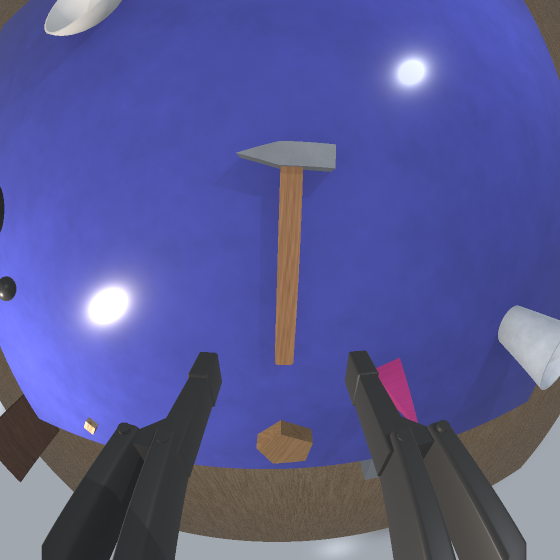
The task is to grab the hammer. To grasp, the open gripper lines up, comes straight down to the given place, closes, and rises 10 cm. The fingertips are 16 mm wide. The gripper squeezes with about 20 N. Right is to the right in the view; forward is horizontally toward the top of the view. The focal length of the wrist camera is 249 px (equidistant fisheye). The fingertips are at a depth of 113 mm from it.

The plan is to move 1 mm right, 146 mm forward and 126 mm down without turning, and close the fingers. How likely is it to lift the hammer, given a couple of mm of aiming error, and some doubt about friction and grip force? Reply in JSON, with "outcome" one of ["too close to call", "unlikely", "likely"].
{"outcome": "unlikely"}

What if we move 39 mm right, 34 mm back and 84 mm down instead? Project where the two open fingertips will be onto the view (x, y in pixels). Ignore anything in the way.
[292, 342] and [363, 339]

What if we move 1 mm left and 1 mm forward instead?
[217, 366] and [344, 365]
